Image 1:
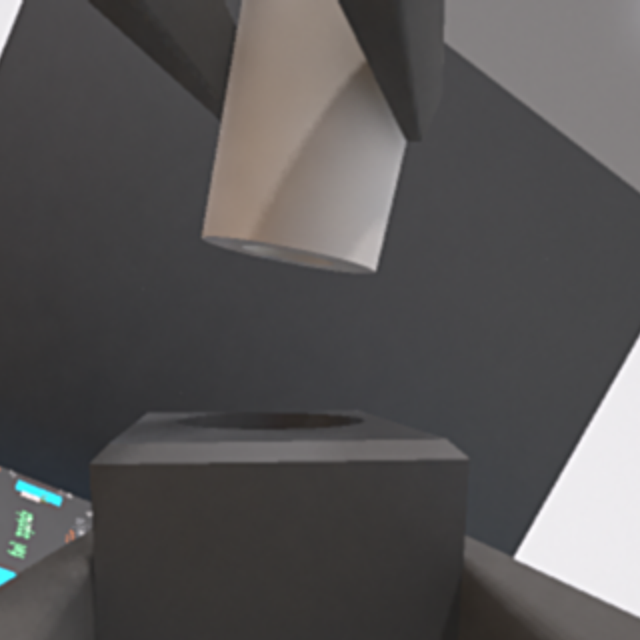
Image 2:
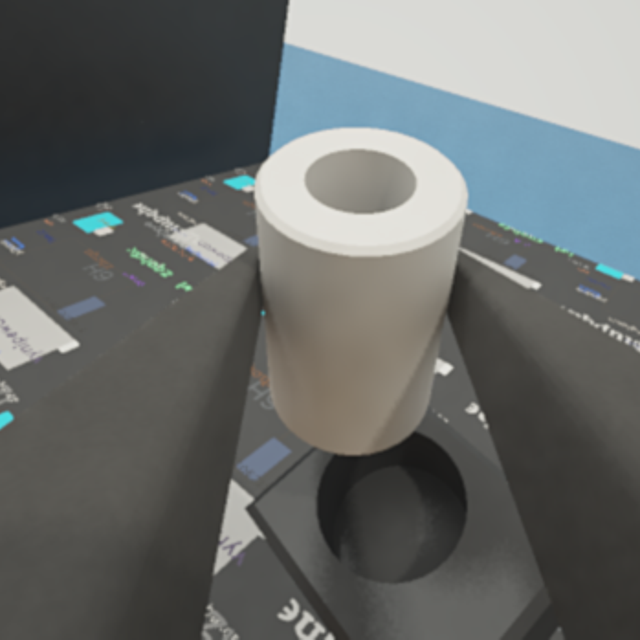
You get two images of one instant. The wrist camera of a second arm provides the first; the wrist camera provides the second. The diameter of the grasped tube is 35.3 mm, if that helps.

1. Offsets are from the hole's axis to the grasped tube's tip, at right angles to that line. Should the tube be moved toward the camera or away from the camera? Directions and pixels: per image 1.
toward the camera
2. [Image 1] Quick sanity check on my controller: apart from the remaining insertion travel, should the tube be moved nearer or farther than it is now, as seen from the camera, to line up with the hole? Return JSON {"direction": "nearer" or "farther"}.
{"direction": "nearer"}
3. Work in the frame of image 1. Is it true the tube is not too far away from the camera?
No
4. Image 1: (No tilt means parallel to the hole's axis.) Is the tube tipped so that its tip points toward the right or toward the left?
Its tip points toward the left.
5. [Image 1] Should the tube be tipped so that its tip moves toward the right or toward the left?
Its tip should move toward the right.
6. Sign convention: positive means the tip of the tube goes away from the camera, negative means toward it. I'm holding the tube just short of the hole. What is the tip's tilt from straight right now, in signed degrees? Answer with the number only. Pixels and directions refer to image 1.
4
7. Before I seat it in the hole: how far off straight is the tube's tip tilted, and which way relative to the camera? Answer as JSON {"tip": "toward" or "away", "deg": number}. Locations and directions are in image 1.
{"tip": "away", "deg": 4}
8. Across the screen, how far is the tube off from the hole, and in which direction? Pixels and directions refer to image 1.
3.6 mm to the right
